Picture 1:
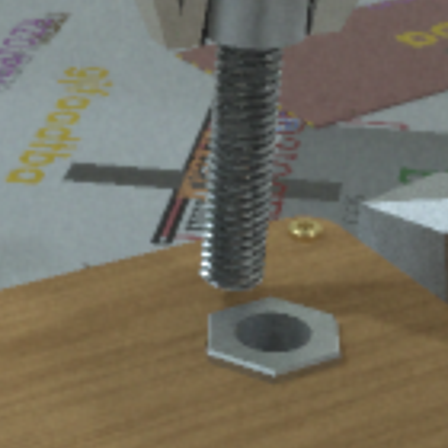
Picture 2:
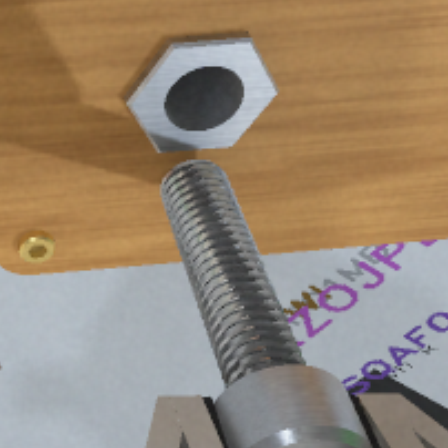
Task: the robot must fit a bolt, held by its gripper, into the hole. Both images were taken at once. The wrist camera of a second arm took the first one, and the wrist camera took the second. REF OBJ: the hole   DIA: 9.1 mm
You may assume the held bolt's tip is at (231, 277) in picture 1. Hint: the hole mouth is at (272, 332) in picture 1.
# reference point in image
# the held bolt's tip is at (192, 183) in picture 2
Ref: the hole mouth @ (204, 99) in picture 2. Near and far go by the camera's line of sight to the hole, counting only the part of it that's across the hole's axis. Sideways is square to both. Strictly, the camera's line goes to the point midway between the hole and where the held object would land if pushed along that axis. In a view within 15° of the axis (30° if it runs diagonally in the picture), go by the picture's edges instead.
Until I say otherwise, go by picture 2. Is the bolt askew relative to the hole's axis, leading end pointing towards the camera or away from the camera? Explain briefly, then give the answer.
Leading end at (192, 183)
30 mm back along its center line: (272, 394)
If it were straight, that would be at (293, 394)
The difference has a component of 6.5 px towards the camera
At about 6.58 px/mm, that's 6.5 / 6.58 = 1.0 mm
Its rear end leans asin(1.0 / 30) = 2° that way, so its leading end points away from the camera
Answer: away
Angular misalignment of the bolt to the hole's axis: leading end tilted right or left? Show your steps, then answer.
Leading end at (192, 183)
30 mm back along its center line: (272, 394)
If it were straight, that would be at (293, 394)
The difference has a component of 18.5 px left
At about 10.98 px/mm, that's 18.5 / 10.98 = 1.7 mm
Its rear end leans asin(1.7 / 30) = 3° that way, so its leading end points right
Answer: right
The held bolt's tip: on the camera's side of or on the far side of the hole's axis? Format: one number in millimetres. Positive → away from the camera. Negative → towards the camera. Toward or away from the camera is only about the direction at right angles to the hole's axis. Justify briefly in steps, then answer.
Picture 2: leading end at (192, 183), hole at (204, 99)
Picture 1: leading end at (231, 277), hole at (272, 332)
Let g be the gap along the axis, d the offset away from picture 2's camera, and s the offset to the right in picture 2
s ≈ -5.5 mm
In picture 2 it looks 8.1 mm out along the axis: 0.66 g + 0.75 d + 0.03 s = 8.1
In picture 1 it looks -5.2 mm across the axis (right is positive): -0.86 d - 0.51 s = -5.2
Solving: g = 1.9 mm, d = 9.3 mm
Answer: 9.3
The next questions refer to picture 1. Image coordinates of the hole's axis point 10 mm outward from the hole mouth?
(274, 256)
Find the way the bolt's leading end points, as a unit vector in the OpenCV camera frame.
[-0.04, 0.91, 0.41]
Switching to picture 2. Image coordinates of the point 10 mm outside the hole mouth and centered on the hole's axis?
(235, 155)
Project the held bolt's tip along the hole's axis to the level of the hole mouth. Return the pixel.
(187, 173)
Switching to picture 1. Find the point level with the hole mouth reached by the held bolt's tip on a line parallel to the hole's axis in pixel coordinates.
(231, 290)
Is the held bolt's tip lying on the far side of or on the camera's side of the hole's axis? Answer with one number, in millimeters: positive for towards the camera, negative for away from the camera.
-9.6
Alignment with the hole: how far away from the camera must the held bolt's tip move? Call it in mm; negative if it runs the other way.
-9.6
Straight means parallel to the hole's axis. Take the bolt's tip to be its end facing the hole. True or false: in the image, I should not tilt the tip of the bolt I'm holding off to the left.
True
